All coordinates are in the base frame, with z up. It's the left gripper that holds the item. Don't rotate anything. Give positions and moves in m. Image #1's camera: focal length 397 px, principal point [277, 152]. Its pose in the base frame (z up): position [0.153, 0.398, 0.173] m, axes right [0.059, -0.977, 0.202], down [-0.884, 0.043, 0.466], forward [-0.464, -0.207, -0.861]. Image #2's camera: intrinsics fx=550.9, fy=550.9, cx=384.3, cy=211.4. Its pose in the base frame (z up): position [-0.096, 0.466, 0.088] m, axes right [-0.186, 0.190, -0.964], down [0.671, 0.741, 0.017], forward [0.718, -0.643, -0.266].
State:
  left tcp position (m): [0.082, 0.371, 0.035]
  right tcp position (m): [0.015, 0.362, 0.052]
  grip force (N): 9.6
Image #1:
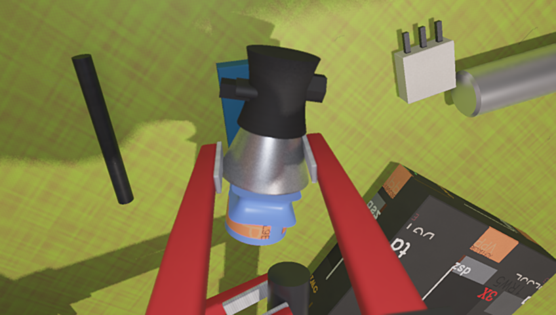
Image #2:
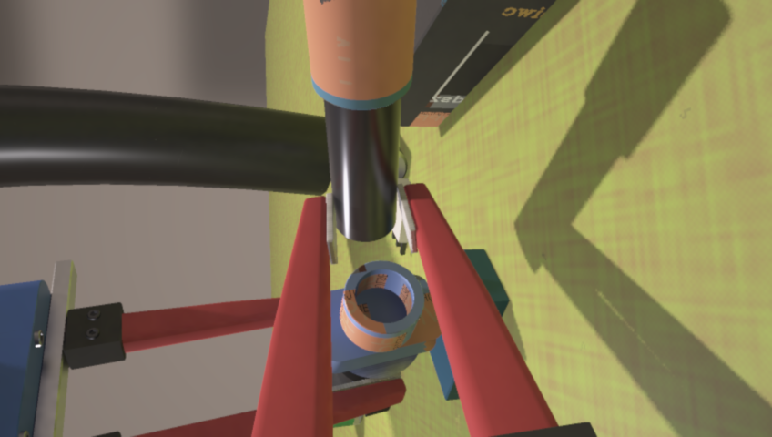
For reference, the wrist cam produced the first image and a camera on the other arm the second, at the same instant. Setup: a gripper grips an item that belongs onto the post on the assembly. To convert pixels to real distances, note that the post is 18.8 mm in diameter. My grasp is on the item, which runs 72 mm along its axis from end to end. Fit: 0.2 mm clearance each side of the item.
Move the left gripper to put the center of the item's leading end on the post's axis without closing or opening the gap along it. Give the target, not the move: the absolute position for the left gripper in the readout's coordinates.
[0.083, 0.357, 0.038]

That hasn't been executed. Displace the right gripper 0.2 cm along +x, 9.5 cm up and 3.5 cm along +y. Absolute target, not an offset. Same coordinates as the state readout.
[0.017, 0.397, 0.147]

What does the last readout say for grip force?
9.6 N
